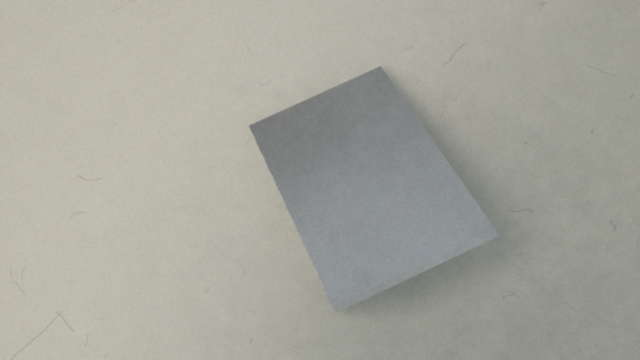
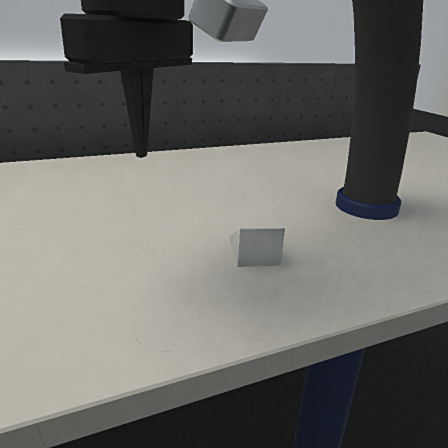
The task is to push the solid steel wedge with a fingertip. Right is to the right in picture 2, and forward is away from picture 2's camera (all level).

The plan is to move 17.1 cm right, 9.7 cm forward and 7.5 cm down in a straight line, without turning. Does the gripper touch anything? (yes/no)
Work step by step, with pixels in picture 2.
Path of the gripper's tip: (141, 156) to (307, 200)
Height above the table: 12.8 cm to 5.3 cm
Nothing is in the way.
Answer: no
